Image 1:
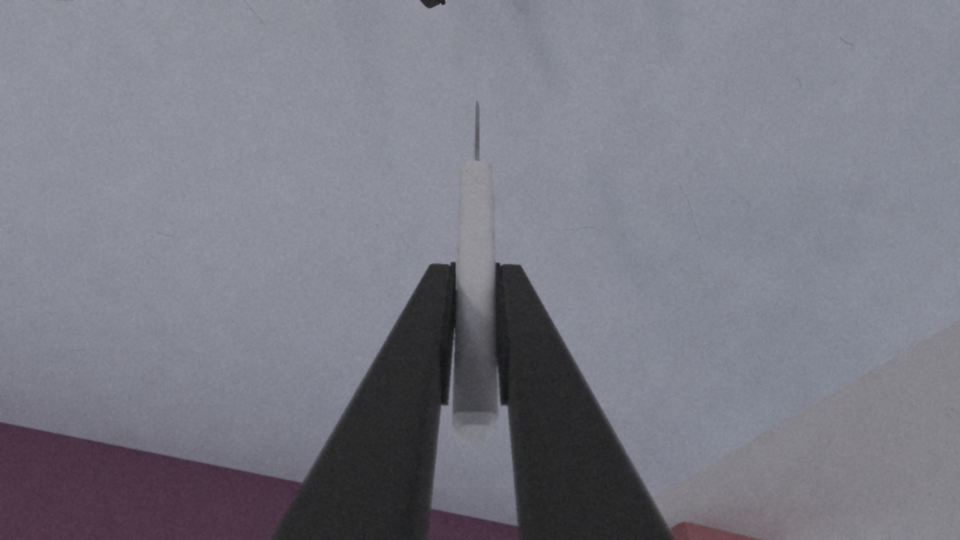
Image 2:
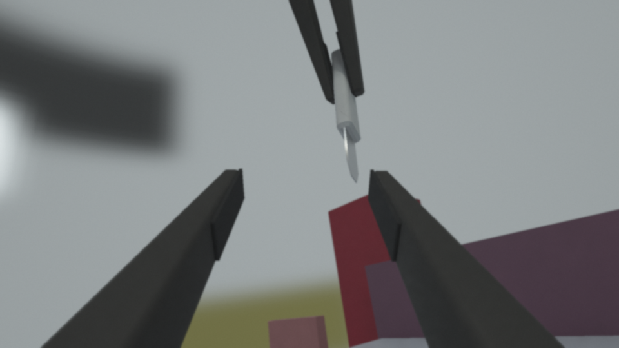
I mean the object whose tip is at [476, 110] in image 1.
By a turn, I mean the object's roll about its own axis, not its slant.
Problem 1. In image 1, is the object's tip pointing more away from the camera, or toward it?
away
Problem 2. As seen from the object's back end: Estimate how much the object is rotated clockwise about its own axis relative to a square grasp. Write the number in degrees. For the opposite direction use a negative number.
+2
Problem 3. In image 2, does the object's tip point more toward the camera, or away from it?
toward
